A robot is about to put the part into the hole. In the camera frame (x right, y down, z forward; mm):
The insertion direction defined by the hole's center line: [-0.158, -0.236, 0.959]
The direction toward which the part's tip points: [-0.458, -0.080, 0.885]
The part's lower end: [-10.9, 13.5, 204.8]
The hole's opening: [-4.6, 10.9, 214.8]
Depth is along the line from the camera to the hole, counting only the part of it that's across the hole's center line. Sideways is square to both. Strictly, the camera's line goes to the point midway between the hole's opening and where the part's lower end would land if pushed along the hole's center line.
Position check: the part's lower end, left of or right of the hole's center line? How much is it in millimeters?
left, 7.4 mm
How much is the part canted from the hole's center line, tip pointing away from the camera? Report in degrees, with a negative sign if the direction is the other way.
1
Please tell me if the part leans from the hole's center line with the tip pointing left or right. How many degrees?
left, 20°
